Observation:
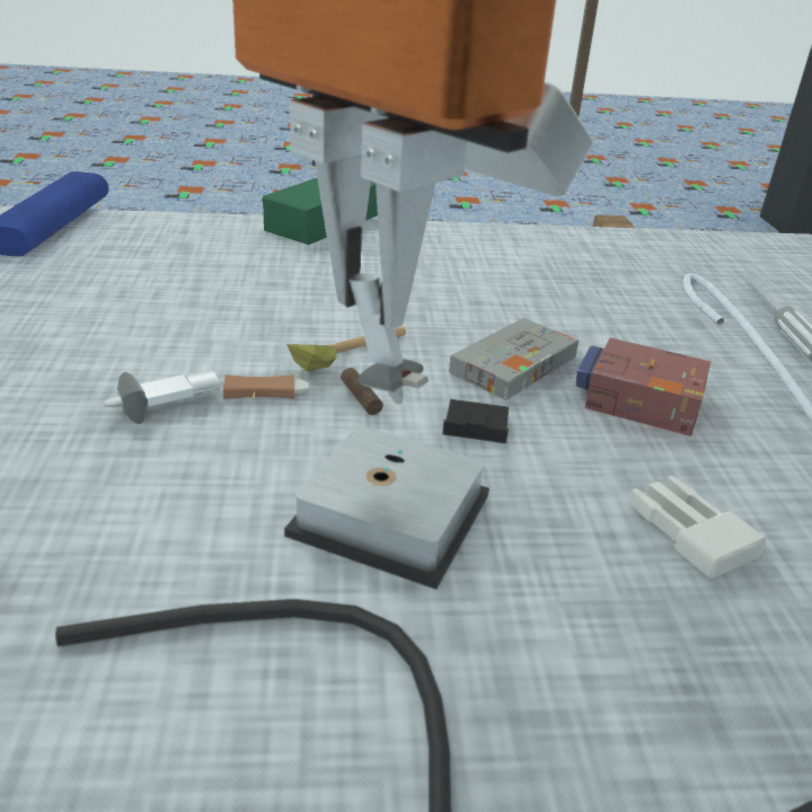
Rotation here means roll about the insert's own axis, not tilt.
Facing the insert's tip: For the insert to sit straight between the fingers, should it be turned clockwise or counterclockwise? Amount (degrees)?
1° counterclockwise
